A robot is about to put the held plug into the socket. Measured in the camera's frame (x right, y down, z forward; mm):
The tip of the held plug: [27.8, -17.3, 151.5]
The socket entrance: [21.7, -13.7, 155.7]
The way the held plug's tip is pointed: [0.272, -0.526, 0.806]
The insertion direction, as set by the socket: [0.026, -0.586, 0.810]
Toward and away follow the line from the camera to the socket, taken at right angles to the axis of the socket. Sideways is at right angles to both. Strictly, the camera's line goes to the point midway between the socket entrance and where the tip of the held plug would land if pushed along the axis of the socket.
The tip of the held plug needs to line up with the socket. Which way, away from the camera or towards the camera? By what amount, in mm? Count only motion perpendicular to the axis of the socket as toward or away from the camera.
4 mm away
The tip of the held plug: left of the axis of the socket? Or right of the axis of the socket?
right
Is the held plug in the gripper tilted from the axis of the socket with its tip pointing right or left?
right
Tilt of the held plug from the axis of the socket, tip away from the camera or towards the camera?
away
